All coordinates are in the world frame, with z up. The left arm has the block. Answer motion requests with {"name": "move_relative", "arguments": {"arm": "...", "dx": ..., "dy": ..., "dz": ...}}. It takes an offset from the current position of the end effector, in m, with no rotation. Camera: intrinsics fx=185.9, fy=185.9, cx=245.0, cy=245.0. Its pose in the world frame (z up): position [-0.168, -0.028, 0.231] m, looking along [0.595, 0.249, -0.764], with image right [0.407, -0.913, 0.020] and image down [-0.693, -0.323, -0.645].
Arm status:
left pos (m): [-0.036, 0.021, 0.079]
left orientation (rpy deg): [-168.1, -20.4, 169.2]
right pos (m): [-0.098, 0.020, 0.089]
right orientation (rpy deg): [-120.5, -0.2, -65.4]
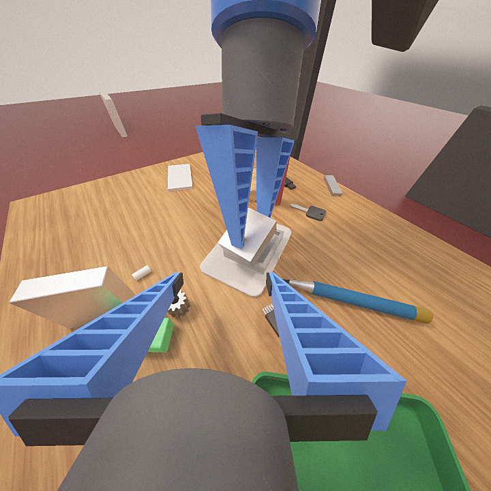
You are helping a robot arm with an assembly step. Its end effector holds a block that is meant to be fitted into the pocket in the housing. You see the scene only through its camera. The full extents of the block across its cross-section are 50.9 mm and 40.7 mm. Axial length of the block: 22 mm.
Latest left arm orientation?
[-168.1, -20.4, 169.2]

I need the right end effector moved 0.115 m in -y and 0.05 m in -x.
{"name": "move_relative", "arguments": {"arm": "right", "dx": -0.050, "dy": -0.115, "dz": 0.000}}
